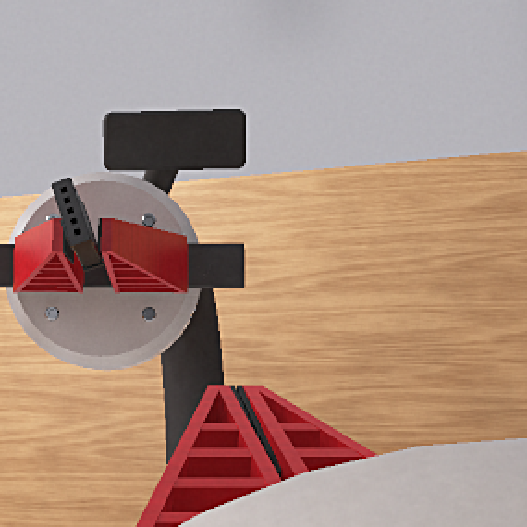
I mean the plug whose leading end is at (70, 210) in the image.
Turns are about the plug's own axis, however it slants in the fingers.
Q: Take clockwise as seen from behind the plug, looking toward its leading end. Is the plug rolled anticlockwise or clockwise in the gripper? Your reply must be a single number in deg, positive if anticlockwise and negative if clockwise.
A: -18.7

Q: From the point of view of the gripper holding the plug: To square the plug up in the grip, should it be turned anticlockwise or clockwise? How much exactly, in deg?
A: 18.7° anticlockwise
